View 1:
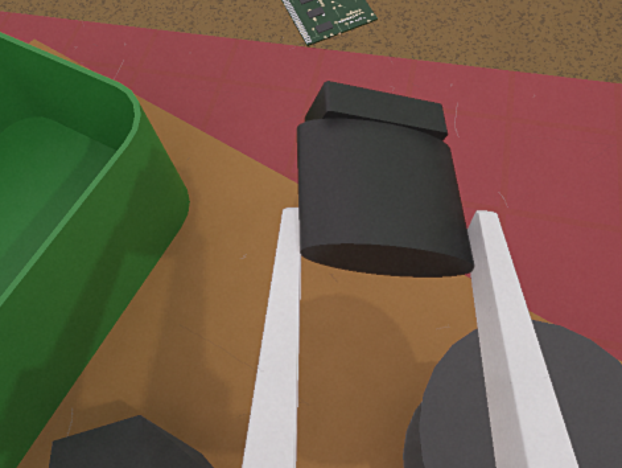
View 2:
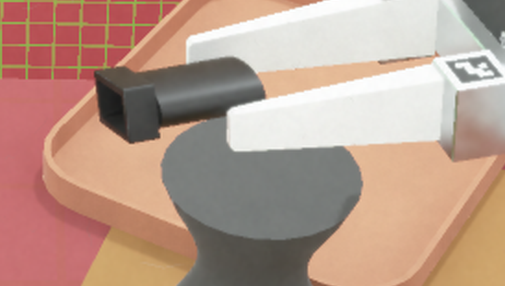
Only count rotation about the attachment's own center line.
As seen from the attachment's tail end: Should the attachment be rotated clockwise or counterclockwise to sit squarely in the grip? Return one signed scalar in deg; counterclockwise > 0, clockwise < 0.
19

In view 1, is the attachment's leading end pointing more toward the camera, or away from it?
away

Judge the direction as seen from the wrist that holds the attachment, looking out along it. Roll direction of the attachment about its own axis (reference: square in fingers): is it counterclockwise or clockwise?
clockwise

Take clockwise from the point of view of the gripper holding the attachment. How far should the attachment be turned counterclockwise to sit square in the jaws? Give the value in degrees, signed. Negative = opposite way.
19
